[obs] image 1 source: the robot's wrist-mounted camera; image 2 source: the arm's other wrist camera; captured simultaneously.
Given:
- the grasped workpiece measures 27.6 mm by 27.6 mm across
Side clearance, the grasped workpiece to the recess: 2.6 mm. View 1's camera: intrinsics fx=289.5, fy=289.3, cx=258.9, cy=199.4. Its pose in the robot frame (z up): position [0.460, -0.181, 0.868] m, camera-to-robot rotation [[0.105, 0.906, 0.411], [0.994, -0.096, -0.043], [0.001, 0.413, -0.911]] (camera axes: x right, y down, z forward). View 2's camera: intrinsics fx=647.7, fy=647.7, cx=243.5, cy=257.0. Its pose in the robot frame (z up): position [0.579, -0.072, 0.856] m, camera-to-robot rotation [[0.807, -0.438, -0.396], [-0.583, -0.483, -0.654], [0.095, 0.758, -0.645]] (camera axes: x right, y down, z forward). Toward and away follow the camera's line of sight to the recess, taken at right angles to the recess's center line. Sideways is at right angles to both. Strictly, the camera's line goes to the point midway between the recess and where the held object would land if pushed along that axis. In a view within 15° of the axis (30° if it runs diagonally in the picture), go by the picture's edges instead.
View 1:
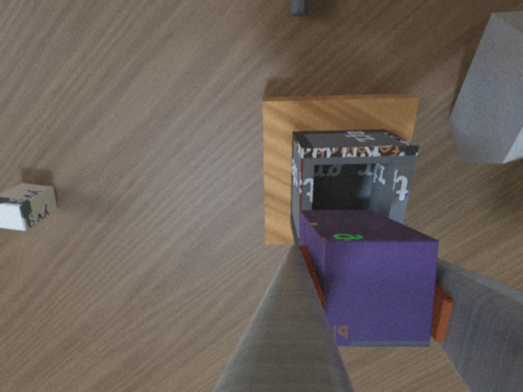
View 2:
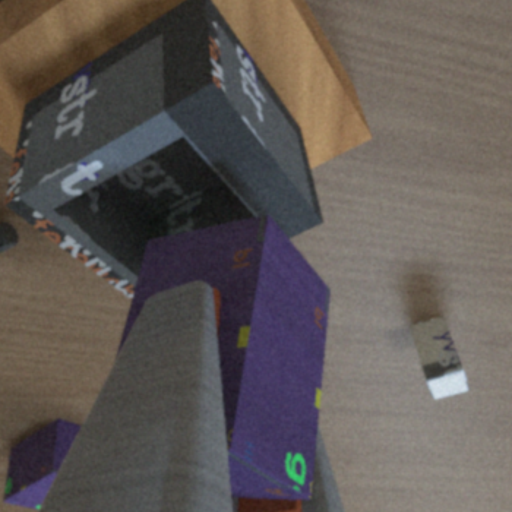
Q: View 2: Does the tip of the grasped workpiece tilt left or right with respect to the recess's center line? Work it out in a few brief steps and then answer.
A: Tip at (241, 264)
20 mm back along its center line: (225, 353)
If it were straight, that would be at (251, 347)
The difference has a component of 26.2 px left
At about 5.35 px/mm, that's 26.2 / 5.35 = 4.9 mm
Its rear end leans asin(4.9 / 20) = 14° that way, so its tip points right
Final answer: right
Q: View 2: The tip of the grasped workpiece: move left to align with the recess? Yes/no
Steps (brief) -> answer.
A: Tip at (241, 264), recess at (164, 220)
Gap along the axis ≈ 12.5 mm
Pushed straight in, it lands at (236, 220)
Its miss has a component of 71.2 px right
Scale that way ≈ 4.65 px/mm
Offset = 71.2 / 4.65 = 15.3 mm
Final answer: yes
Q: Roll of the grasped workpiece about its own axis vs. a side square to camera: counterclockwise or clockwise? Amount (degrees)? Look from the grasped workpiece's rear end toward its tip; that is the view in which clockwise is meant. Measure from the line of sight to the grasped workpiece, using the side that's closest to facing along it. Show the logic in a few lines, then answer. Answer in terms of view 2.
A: Across its tip, its midline runs from (186, 273) to (302, 253)
Square to the camera, that would run from (175, 252) to (308, 276)
So it's rolled about 36° counterclockwise
Final answer: counterclockwise, 36°
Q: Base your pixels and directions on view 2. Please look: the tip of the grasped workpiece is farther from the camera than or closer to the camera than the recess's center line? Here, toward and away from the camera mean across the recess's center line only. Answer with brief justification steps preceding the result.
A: View 2: tip at (241, 264), recess at (164, 220)
View 1: tip at (334, 244), recess at (351, 202)
Let g be the gap along the axis, d the offset away from view 2's camera, and s the offset to the right in view 2
s ≈ 15.3 mm
In view 2 it looks 9.1 mm out along the axis: 0.72 g + 0.69 d - 0.05 s = 9.1
In view 1 it looks 10.4 mm out along the axis: 0.5 g - 0.8 d + 0.34 s = 10.4
Solving: g = 12.5 mm, d = 1.3 mm
Final answer: farther
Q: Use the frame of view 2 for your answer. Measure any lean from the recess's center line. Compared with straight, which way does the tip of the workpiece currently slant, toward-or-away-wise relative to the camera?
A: Toward the camera
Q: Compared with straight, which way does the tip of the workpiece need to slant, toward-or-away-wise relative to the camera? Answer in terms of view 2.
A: Away from the camera
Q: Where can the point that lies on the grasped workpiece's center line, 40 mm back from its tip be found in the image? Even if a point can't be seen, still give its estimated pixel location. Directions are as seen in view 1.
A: (374, 290)
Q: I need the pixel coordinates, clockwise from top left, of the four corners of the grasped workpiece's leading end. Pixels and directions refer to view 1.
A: (299, 209), (371, 210), (367, 278), (298, 278)
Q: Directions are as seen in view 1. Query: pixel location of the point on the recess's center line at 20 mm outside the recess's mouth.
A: (368, 226)
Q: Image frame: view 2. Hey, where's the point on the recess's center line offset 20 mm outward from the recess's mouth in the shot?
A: (166, 295)
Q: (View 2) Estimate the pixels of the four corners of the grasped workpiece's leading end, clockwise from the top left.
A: (148, 239), (269, 213), (330, 288), (220, 304)
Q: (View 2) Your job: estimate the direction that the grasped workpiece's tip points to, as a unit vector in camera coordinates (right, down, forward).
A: [0.15, -0.84, 0.52]
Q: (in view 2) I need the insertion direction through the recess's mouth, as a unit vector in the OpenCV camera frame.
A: [-0.10, -0.76, 0.64]
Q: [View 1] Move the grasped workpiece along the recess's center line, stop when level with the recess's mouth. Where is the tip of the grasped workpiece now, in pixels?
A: (327, 228)
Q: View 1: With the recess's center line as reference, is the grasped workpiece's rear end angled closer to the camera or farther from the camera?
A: closer
